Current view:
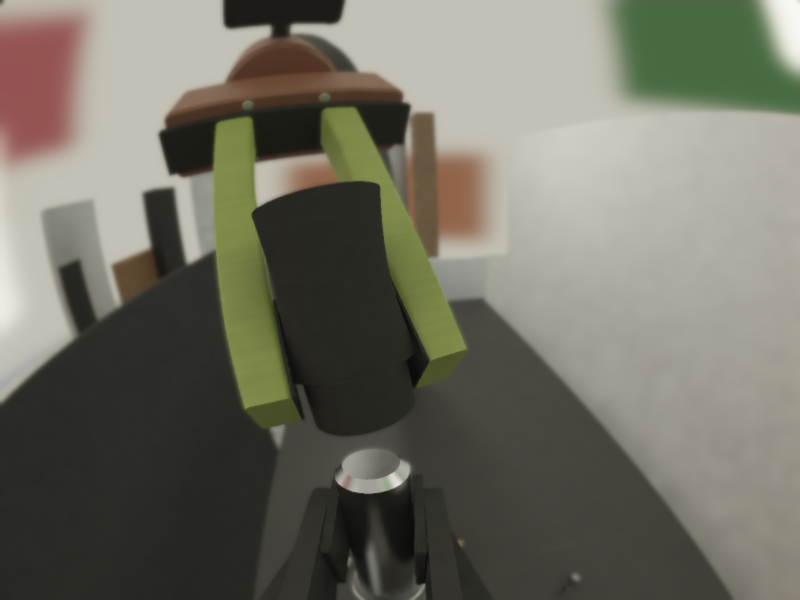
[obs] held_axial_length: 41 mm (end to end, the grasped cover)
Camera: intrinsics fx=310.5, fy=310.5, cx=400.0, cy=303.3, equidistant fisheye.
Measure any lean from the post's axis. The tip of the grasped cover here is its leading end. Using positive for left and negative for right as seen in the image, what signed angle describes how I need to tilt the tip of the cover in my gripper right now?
9°

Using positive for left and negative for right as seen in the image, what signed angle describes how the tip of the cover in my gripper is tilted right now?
-9°
